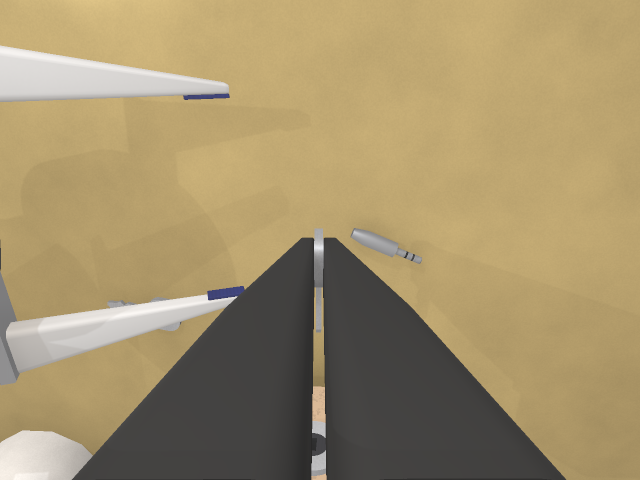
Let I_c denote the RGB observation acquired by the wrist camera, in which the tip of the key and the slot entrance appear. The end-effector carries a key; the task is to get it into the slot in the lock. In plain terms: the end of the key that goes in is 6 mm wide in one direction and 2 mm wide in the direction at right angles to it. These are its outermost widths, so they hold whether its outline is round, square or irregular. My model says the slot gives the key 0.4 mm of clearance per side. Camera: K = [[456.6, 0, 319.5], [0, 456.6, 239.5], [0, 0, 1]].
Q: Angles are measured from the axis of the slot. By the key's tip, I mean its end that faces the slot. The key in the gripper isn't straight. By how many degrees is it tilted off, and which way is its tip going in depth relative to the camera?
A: 3°, tip away from the camera
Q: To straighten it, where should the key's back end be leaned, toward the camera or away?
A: It should be leaned away from the camera.
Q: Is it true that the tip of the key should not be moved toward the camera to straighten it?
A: No
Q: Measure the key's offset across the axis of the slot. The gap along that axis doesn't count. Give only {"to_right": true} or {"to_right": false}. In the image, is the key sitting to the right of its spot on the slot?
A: {"to_right": true}
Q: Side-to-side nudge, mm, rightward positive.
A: -2 mm
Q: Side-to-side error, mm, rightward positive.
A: 2 mm
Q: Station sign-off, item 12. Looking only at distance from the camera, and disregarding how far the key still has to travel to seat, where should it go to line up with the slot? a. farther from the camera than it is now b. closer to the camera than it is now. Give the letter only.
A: b
